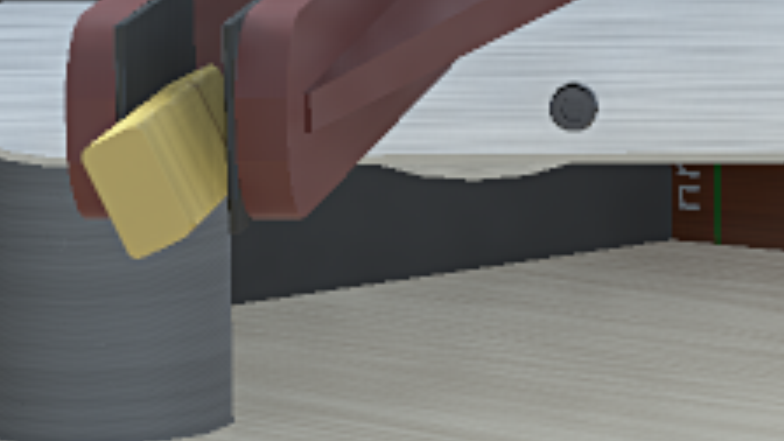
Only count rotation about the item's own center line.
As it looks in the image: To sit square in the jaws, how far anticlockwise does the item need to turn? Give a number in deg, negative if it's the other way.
-24.7
